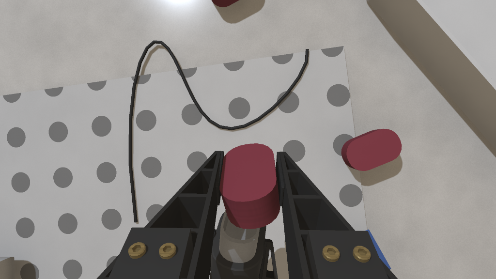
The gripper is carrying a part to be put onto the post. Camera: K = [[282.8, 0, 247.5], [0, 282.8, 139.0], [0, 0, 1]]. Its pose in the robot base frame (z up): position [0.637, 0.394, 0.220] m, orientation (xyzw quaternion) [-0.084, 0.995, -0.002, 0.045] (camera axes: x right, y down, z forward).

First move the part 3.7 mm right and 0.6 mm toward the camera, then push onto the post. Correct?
No. That move goes the wrong way. Swing the part's back end 14° right and 3° away from the camera, pivoting on its leading end. Roll it 8° clockwise, as seen from its back end. Move the part 3.7 mm left and 0.6 mm toward the camera. Then slide it straight on.
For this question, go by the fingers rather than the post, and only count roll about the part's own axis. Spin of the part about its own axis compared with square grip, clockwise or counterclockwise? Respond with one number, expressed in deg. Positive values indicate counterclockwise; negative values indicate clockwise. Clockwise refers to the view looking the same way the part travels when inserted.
0
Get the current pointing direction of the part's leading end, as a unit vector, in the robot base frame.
[-0.25, 0.79, -0.56]
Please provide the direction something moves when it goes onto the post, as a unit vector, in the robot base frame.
[0.00, 0.85, -0.52]
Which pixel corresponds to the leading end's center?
(253, 195)
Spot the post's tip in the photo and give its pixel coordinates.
(242, 215)
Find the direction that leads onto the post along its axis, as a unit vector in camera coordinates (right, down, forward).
[-0.10, 0.85, 0.52]
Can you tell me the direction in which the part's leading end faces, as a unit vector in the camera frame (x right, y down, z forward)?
[0.16, 0.82, 0.54]
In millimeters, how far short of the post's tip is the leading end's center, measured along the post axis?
12.9 mm
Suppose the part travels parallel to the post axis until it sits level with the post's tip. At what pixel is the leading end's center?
(250, 215)
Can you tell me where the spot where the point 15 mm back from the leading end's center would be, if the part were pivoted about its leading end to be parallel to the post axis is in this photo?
(257, 169)
